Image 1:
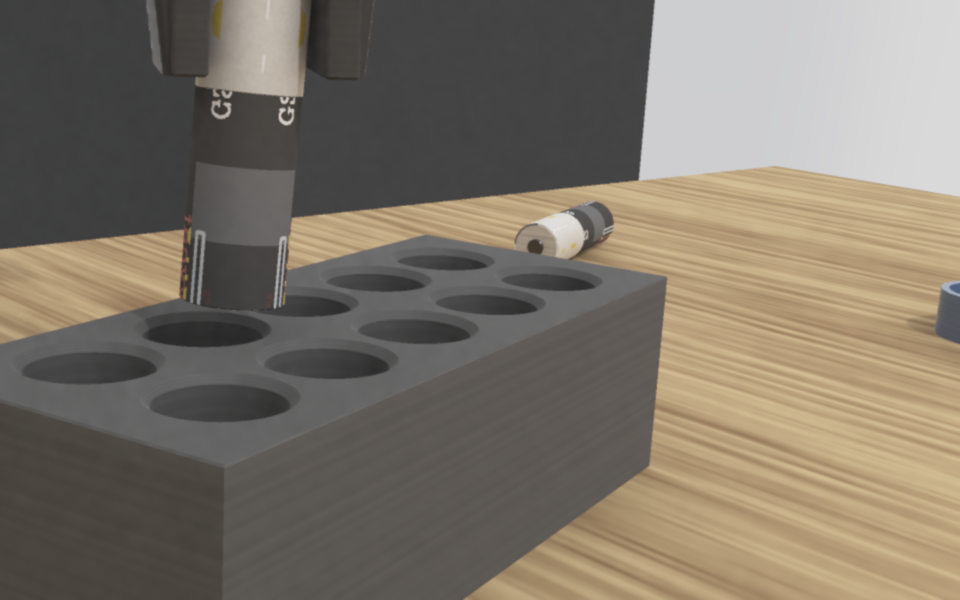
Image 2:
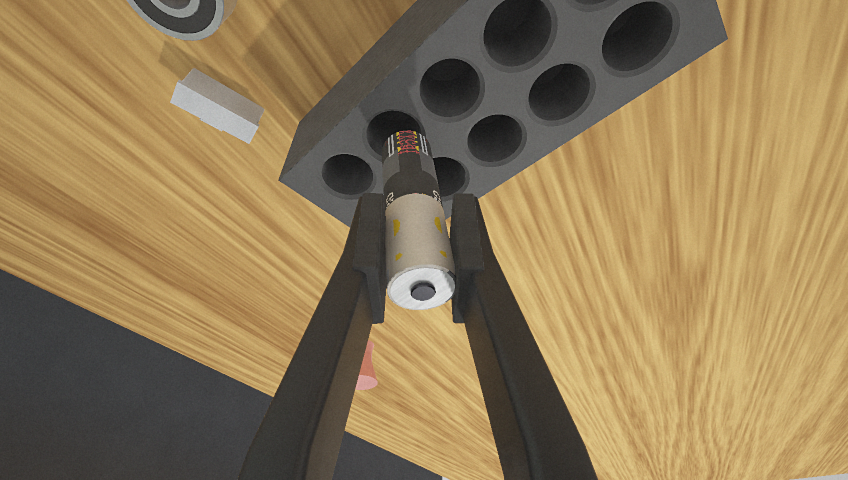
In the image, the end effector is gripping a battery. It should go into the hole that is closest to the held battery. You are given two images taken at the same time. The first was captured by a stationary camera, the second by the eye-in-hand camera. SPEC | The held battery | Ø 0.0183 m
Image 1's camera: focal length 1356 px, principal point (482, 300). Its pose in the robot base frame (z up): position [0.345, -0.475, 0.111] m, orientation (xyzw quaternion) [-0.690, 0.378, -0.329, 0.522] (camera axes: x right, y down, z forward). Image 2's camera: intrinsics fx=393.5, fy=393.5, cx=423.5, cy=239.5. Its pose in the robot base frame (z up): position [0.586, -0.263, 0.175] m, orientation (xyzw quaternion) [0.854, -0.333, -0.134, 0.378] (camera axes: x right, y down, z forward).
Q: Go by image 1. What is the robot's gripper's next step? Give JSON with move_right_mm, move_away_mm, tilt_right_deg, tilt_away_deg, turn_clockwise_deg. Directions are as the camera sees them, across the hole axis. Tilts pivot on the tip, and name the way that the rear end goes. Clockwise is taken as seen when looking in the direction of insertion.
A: {"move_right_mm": -4.9, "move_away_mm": 1.8, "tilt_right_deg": -4, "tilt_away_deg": -3, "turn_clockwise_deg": 0}

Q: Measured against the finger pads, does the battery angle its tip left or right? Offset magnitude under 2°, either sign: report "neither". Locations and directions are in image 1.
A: Left
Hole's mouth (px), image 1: (203, 328)
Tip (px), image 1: (232, 301)
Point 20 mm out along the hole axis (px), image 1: (204, 217)
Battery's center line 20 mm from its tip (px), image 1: (241, 188)
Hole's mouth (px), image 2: (394, 138)
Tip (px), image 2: (406, 152)
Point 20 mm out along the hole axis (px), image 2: (392, 171)
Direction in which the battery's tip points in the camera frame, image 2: [-0.10, -0.70, 0.71]
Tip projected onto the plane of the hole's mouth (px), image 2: (406, 143)
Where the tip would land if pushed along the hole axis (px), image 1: (231, 331)

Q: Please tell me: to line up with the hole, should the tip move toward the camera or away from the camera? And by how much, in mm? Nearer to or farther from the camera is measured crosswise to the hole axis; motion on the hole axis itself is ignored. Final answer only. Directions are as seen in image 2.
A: 2.1 mm toward
